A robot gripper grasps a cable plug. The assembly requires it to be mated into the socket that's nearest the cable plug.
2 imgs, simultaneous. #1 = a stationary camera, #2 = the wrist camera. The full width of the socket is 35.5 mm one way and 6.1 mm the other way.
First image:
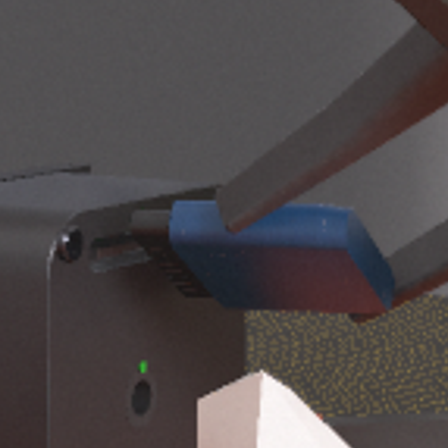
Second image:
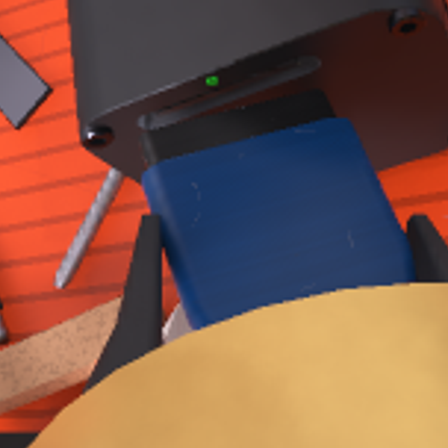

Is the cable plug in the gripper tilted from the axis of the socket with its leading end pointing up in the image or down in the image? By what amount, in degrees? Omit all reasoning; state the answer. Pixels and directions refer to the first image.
3° down
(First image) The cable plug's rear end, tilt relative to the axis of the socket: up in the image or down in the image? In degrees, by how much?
3° up
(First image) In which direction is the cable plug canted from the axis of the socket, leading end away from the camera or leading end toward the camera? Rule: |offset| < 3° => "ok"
Toward
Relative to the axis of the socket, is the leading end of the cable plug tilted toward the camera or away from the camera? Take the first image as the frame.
Toward
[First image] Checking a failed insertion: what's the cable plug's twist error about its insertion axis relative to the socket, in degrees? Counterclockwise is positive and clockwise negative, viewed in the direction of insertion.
-29°
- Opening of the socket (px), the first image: [141, 245]
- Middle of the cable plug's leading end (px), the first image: [160, 254]
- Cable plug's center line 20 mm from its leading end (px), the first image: [265, 257]
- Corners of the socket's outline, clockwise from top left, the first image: [89, 240], [190, 218], [190, 250], [89, 274]
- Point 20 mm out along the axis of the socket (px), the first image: [236, 253]
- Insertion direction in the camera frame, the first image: [-0.91, -0.07, 0.41]
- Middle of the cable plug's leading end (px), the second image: [233, 116]
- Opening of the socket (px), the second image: [226, 93]
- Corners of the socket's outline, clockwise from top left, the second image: [131, 119], [312, 52], [324, 67], [148, 132]
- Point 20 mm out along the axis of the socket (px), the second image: [245, 197]
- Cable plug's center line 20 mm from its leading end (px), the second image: [272, 212]
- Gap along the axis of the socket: 4.0 mm
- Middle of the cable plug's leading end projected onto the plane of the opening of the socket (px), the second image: [229, 97]
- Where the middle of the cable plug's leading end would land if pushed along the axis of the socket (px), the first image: [141, 252]
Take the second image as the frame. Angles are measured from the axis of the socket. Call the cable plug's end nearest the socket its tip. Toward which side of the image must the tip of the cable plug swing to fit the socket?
Right
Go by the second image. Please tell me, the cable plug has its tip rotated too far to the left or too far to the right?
Too far to the left.
